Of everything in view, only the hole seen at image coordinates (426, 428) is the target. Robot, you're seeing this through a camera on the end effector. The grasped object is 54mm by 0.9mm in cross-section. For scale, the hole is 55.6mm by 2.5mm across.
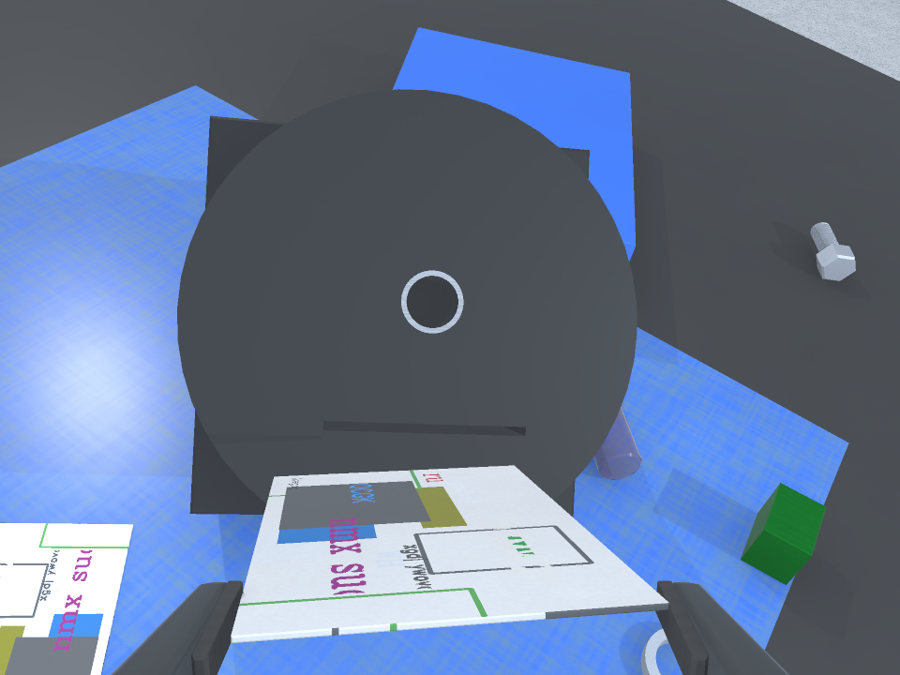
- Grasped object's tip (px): (396, 472)
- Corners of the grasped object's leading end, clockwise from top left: (280, 476), (508, 465), (508, 469), (280, 480)
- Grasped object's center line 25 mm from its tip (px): (408, 499)
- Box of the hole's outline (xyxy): [323, 420, 525, 436]
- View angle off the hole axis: 10.2 degrees
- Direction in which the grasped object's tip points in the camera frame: [-0.15, -0.05, 0.99]
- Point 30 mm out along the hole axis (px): (444, 442)
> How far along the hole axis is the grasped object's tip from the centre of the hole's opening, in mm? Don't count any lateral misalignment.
Can't tell exactly from nearly end-on: roughly 33 to 57 mm. A side view would help.
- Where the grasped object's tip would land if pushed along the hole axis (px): (382, 450)
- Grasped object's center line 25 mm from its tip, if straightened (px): (410, 493)
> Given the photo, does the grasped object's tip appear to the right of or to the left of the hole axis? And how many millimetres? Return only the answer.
12.1 mm left
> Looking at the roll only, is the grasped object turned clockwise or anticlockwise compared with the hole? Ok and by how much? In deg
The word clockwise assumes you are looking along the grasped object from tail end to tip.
4.0 degrees anticlockwise
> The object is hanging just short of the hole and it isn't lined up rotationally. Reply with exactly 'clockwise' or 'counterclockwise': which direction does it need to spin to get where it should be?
clockwise
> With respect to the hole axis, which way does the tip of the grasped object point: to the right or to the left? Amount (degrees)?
1.0 degrees right
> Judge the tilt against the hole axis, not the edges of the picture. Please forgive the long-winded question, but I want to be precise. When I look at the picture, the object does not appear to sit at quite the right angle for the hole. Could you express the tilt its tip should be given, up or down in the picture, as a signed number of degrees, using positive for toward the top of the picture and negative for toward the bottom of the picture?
-3.0°
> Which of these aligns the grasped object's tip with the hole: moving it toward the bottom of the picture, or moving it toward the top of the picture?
Up
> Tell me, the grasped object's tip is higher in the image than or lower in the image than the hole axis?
Lower
